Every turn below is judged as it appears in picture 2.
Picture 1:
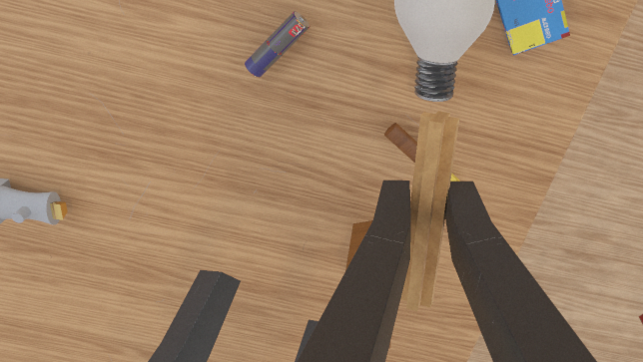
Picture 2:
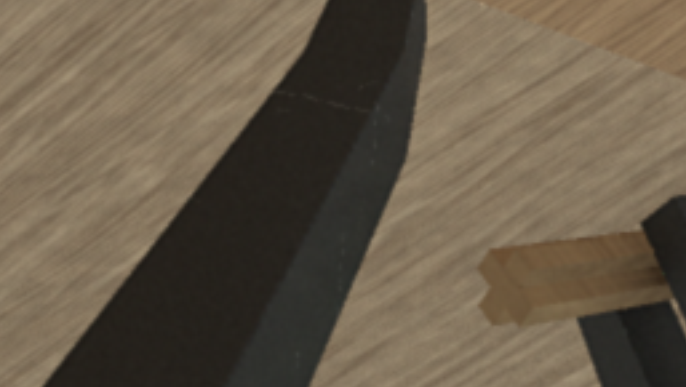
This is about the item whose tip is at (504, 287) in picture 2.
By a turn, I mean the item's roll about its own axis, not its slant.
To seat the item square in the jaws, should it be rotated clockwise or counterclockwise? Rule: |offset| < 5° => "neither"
clockwise
